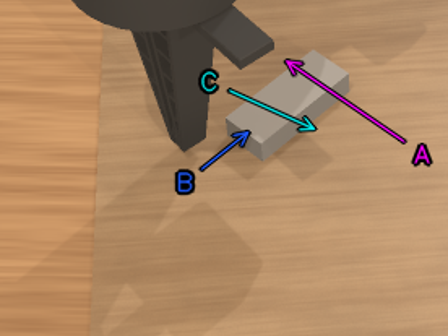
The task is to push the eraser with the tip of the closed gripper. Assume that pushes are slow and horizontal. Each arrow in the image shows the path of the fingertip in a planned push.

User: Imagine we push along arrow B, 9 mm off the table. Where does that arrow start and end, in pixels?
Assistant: From [201, 169] to [247, 132]

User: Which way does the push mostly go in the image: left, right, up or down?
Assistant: right

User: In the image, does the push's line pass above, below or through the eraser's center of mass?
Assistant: Through it

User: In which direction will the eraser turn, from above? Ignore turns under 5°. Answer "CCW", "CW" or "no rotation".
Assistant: no rotation
